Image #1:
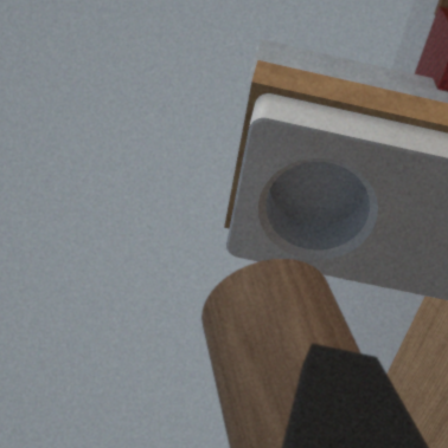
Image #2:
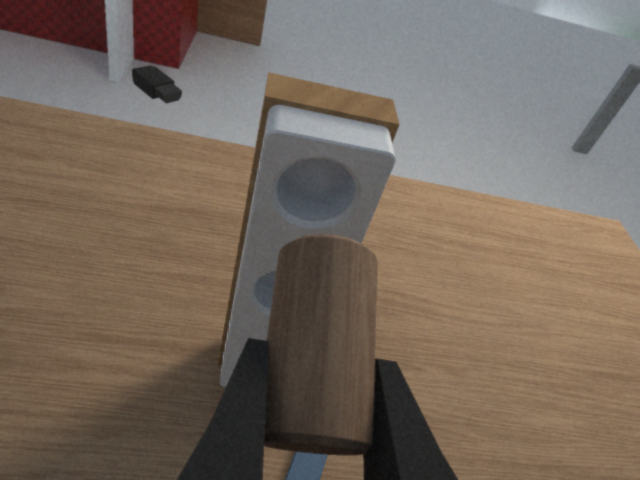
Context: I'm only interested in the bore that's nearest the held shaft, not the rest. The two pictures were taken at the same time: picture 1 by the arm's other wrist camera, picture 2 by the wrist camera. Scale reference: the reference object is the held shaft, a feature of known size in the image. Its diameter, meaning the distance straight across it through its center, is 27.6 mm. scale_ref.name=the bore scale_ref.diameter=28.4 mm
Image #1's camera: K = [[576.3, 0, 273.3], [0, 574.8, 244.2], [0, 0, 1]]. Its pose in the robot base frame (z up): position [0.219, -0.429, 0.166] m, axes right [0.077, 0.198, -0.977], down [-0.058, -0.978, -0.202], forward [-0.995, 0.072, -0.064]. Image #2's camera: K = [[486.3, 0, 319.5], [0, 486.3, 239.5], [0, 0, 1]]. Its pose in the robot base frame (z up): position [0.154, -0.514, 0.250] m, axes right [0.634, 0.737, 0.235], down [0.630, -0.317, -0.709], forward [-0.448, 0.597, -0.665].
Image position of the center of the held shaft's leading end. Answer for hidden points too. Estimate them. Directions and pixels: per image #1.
(265, 302)
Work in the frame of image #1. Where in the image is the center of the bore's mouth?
(317, 211)
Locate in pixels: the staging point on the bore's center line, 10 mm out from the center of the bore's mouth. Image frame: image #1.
(317, 232)
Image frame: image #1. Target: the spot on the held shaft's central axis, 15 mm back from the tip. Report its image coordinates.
(284, 357)
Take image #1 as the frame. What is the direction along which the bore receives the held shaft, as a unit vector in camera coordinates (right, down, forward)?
[0.07, -0.58, 0.81]
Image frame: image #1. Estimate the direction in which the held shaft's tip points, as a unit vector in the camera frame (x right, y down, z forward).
[-0.25, -0.63, 0.73]
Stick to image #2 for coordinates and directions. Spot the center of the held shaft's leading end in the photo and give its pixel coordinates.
(328, 255)
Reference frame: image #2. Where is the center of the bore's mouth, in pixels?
(316, 195)
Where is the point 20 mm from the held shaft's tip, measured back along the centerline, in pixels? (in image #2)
(322, 324)
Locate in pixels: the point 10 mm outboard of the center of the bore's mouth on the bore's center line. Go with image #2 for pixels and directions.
(316, 213)
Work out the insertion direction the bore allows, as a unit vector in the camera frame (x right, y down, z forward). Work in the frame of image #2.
[-0.02, -0.69, 0.73]
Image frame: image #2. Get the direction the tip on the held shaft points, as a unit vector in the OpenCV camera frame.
[0.08, -0.88, 0.47]
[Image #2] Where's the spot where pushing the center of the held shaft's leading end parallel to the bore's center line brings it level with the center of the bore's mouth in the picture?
(324, 169)
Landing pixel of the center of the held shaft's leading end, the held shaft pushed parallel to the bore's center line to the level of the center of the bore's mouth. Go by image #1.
(277, 202)
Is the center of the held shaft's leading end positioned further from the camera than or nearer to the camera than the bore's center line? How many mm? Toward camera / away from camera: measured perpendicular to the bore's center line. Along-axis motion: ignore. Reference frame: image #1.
Nearer, 2.2 mm
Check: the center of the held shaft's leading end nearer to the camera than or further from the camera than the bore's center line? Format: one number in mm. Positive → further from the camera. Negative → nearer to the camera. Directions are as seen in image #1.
-2.2
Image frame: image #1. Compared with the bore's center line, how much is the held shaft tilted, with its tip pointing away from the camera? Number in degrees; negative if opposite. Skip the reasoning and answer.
-5
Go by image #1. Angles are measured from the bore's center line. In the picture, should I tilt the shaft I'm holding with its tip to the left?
No
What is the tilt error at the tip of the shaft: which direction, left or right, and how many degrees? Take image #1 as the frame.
Left, 19°
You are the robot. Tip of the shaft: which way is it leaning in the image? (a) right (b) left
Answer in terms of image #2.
a
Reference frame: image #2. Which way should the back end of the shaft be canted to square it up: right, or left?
It should be canted right.
